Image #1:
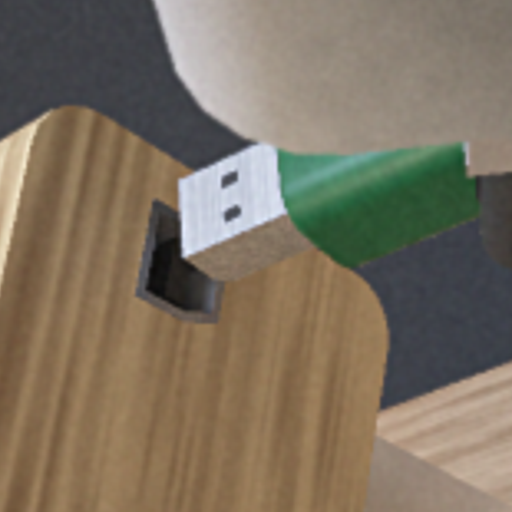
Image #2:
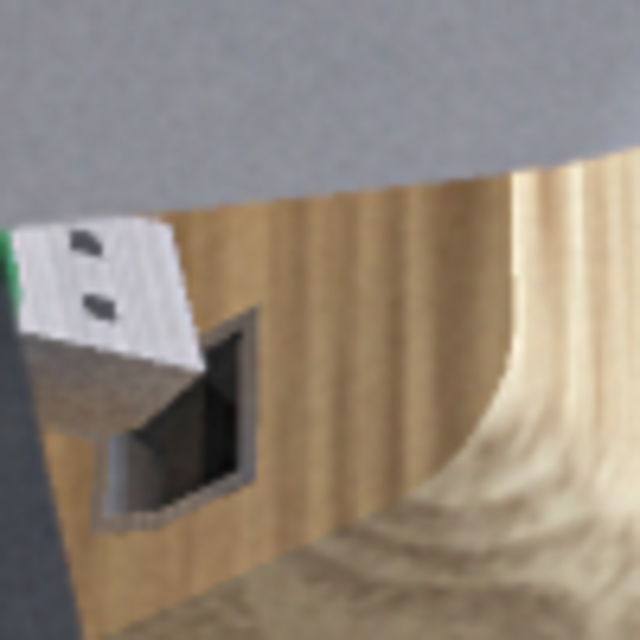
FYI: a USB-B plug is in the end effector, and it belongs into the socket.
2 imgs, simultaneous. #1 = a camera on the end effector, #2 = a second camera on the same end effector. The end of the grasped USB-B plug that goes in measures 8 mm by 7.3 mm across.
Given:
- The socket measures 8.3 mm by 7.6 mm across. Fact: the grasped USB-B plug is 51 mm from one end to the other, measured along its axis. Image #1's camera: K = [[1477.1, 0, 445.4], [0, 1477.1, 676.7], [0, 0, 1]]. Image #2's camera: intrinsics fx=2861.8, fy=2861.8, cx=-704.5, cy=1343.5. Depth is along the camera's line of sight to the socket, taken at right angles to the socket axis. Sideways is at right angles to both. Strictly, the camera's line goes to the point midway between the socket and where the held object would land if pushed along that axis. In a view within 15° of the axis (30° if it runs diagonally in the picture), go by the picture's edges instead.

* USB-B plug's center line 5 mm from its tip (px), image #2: (54, 327)
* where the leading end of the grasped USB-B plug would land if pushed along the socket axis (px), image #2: (218, 410)
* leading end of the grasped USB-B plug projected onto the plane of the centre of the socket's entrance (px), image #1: (162, 256)
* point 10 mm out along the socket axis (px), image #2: (44, 333)
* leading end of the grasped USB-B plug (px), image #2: (138, 346)
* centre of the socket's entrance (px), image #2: (173, 434)
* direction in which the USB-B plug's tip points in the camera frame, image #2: [0.91, 0.03, 0.42]
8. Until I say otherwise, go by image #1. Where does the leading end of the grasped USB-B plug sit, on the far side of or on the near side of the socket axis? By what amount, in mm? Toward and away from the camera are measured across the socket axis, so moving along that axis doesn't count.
near side, 2 mm
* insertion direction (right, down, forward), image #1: [-0.73, 0.07, 0.68]
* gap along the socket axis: 6 mm
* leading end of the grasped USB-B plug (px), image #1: (204, 238)
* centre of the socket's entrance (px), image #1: (184, 269)
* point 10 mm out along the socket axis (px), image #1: (251, 240)
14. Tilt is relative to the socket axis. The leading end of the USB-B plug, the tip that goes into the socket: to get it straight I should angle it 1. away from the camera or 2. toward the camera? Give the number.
1
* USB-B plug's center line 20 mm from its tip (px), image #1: (391, 156)
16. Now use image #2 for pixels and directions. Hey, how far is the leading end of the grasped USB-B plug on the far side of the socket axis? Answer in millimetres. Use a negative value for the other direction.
-2
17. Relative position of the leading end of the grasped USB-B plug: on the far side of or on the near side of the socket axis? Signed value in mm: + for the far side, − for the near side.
-2
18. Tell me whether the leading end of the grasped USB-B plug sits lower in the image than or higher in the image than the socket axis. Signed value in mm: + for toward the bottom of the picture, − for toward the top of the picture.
-2
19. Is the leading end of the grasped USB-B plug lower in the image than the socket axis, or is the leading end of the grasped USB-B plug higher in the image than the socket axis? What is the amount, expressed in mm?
higher, 2 mm
